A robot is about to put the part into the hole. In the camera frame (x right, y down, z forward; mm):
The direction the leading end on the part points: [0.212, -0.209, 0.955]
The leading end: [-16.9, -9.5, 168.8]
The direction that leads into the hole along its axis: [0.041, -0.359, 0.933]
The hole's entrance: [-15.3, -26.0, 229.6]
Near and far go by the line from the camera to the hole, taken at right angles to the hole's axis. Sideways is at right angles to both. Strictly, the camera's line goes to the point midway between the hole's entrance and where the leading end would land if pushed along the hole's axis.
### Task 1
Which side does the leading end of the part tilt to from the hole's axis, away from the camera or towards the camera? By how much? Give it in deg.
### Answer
away, 4°
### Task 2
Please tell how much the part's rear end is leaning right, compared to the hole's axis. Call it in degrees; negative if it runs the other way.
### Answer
-13
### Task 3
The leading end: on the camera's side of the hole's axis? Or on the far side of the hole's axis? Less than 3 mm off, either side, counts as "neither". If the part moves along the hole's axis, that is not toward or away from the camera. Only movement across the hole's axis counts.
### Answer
camera's side
